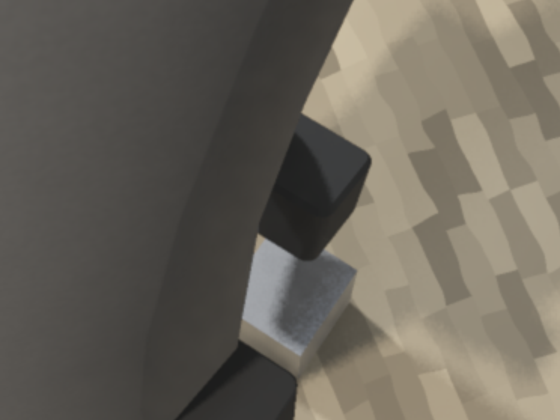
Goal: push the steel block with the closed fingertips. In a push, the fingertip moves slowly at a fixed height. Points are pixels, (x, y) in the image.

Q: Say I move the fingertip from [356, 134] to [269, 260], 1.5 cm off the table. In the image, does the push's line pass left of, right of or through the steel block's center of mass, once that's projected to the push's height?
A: Left of it

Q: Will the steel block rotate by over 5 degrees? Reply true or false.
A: true
